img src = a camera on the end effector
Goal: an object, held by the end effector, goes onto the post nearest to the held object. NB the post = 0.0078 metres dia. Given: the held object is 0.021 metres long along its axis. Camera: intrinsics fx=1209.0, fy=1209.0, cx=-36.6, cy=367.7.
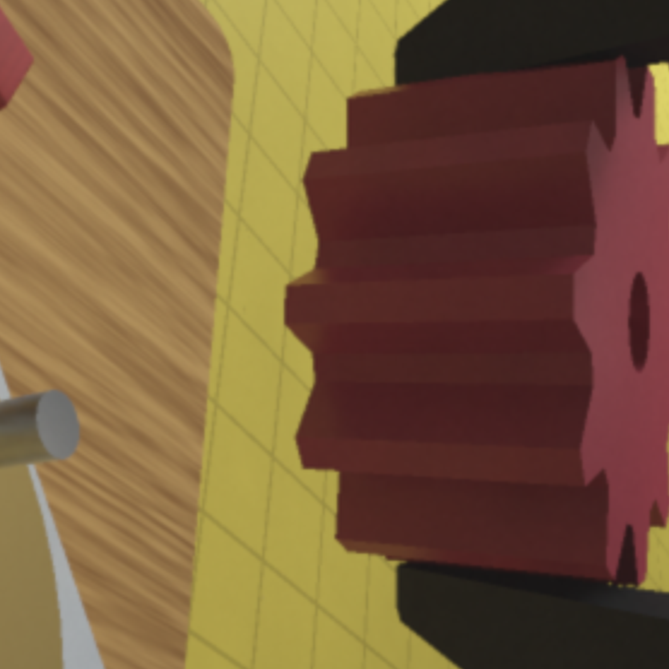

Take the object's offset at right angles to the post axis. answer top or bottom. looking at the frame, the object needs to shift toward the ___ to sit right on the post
bottom

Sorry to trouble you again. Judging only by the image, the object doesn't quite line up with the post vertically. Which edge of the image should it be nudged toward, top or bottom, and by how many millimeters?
Bottom, 3.2 mm

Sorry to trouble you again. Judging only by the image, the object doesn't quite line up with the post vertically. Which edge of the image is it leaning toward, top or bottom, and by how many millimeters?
Top, 3.2 mm

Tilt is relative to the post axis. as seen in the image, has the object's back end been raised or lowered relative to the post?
it's been lowered.

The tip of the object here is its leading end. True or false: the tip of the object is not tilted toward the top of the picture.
False

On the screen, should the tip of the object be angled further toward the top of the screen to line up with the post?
No

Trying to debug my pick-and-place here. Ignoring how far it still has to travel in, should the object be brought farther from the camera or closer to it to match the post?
Closer
